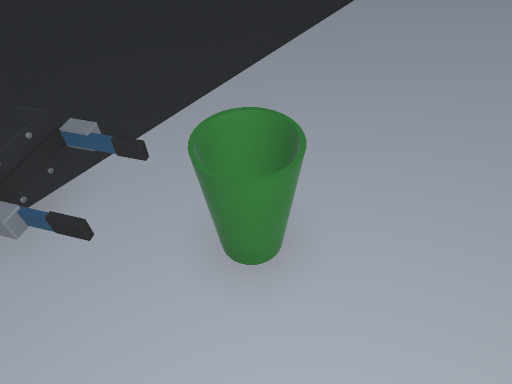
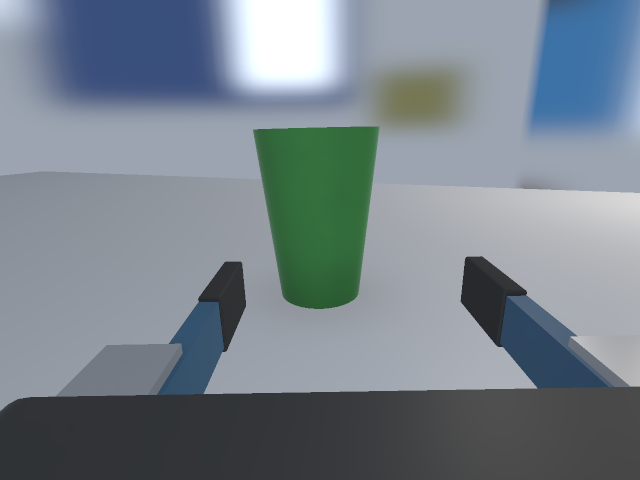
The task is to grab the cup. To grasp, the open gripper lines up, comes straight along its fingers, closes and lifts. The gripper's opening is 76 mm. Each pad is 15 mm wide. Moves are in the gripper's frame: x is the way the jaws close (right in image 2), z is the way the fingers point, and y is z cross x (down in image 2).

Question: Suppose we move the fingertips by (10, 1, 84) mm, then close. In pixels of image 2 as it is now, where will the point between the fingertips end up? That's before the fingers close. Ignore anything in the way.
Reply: (358, 223)

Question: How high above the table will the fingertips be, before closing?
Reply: 48 mm

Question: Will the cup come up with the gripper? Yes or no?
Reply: No

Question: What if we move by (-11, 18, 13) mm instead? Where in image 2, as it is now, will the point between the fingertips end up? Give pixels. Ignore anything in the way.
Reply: (322, 310)

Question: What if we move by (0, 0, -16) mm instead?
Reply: (357, 303)
